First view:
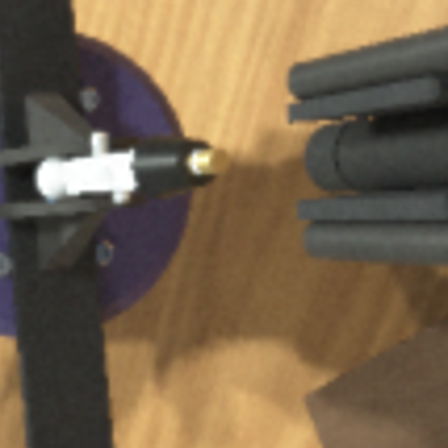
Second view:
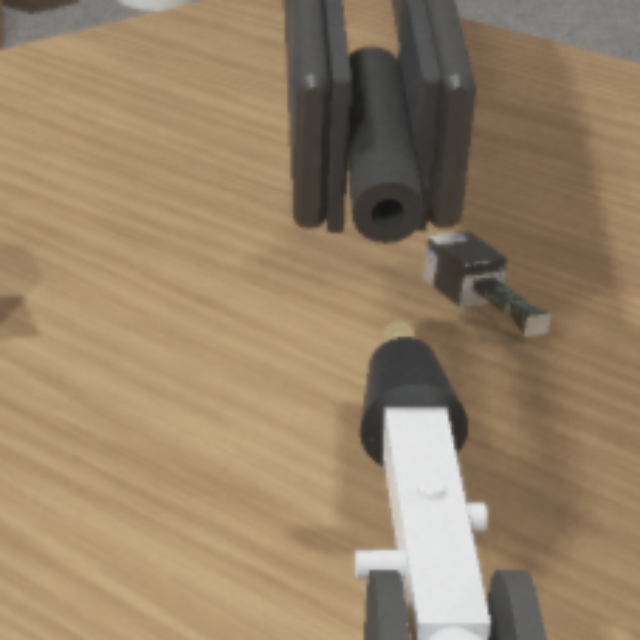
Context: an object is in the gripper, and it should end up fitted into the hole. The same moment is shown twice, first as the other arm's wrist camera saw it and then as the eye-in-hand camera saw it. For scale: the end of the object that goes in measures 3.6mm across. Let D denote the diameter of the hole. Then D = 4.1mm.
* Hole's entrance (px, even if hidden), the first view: [335, 157]
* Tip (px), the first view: [220, 160]
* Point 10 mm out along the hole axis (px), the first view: [298, 161]
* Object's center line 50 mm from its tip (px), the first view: [73, 176]
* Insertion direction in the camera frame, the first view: [0.37, -0.10, -0.92]
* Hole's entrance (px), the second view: [388, 213]
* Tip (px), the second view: [397, 335]
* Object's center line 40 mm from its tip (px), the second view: [440, 577]
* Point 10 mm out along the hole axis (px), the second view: [394, 260]
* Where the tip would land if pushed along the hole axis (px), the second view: [379, 192]
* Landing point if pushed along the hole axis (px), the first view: [313, 150]
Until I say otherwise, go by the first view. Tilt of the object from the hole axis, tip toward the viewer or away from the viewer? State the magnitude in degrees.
Away, 7.6°
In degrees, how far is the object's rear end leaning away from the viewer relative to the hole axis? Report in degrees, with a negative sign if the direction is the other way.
-7.6
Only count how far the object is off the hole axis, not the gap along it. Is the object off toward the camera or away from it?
toward
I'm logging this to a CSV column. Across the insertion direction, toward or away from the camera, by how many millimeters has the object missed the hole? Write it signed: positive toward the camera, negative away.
3
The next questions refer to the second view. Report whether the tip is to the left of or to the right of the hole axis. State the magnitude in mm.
Left, 1 mm
